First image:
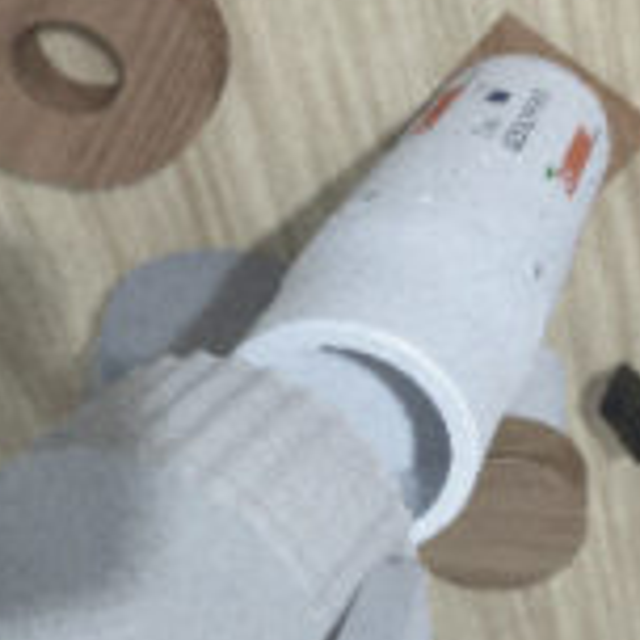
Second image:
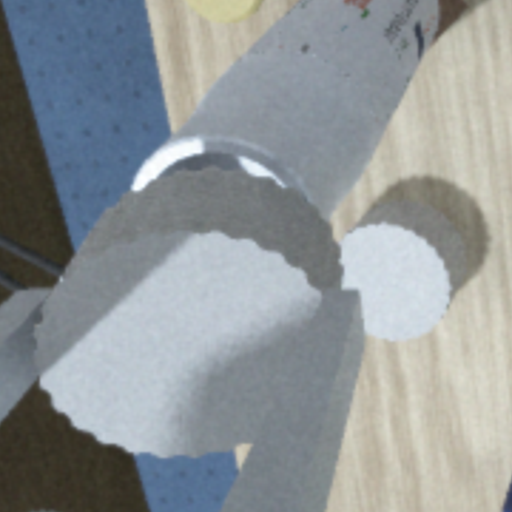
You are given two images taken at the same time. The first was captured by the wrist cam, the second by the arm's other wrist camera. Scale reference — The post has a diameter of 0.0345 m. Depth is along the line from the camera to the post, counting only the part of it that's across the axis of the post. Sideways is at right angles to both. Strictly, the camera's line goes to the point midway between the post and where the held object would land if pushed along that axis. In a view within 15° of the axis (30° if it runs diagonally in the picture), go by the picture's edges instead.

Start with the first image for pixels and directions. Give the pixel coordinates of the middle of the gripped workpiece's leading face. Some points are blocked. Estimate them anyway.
(248, 513)
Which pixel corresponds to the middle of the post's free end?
(338, 446)
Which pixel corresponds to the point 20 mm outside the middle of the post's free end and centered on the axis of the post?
(275, 552)
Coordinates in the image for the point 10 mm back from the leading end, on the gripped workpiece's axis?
(190, 571)
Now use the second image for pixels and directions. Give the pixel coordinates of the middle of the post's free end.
(223, 219)
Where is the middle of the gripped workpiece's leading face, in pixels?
(216, 274)
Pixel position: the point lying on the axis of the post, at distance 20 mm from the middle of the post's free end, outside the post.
(169, 291)
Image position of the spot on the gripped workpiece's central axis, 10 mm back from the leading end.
(202, 314)
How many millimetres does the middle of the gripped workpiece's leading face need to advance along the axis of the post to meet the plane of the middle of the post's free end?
15 mm
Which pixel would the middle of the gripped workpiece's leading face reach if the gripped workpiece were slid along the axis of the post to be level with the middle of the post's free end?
(251, 224)
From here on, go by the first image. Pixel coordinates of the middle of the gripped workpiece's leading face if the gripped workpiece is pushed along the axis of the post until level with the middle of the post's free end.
(297, 439)
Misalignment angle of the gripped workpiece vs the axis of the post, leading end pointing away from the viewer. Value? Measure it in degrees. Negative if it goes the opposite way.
-7.1
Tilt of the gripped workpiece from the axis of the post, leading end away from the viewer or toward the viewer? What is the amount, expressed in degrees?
7.1 deg toward
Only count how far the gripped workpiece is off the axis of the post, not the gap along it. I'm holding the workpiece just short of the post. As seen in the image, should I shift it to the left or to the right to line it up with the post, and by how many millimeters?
To the right, 5 mm
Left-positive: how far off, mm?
5 mm
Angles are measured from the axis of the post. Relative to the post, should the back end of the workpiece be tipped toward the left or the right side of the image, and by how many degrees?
Toward the right side, 9.6 degrees
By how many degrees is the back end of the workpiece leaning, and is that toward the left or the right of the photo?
9.6°, toward the left.
